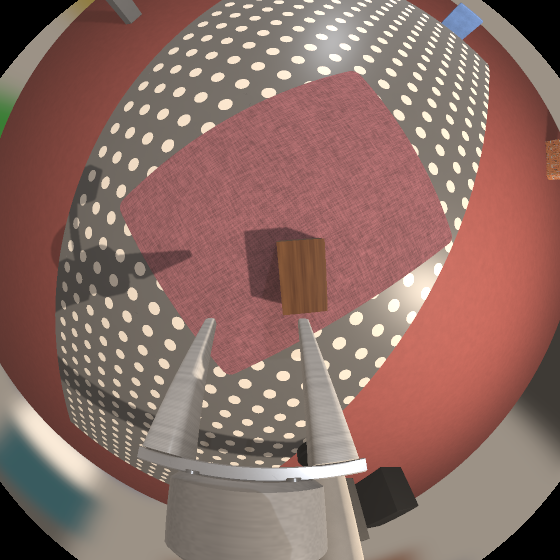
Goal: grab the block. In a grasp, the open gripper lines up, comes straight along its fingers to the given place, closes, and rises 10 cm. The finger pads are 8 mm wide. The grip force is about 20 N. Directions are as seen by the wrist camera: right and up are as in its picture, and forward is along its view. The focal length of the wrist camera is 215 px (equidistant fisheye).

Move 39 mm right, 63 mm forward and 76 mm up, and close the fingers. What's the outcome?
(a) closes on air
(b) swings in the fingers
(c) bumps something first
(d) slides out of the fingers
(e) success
a

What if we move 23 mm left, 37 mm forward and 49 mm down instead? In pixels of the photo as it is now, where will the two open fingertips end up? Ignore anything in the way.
(205, 368) and (264, 371)

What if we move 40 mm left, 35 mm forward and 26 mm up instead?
(181, 279) and (240, 278)

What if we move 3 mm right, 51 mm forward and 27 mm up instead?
(236, 277) and (296, 276)
